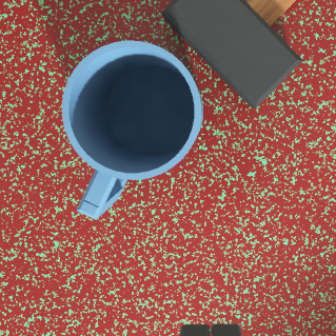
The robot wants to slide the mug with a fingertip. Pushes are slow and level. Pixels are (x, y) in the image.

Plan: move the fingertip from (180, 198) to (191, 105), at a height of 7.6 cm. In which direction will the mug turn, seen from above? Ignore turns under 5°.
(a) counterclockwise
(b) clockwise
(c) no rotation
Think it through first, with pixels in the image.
In the image, it goes mostly up.
The center of mass is at (141, 120). Projected to the push's height, it's at (134, 121).
The push's line passes right of the center of mass.
Pushing up, right of the center of mass, turns it counterclockwise.
Answer: a
